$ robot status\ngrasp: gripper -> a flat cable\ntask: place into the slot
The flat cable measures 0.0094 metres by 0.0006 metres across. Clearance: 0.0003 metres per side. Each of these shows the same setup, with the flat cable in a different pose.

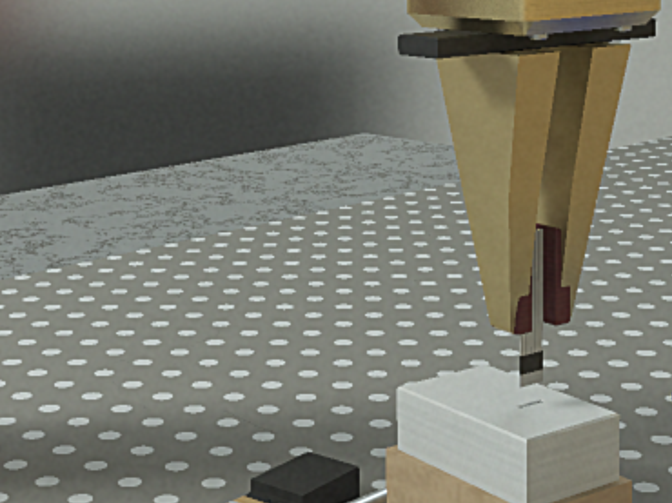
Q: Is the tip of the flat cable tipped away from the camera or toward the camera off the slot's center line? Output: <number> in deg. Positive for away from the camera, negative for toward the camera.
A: 0.0
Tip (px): (530, 384)

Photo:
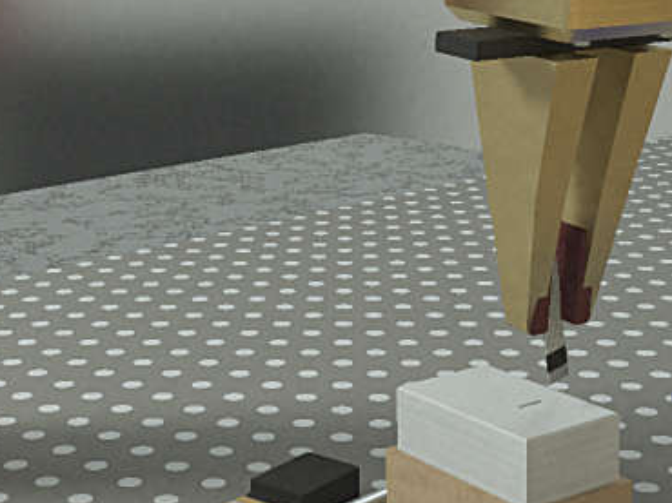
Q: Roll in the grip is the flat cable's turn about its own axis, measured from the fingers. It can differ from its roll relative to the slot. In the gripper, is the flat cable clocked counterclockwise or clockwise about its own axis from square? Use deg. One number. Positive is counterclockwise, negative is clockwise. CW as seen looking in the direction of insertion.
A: +7.6
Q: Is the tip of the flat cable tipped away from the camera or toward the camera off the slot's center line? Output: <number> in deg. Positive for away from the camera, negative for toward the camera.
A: +6.0
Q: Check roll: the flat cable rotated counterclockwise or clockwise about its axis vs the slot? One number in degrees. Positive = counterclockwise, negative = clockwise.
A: +7.6
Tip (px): (558, 379)
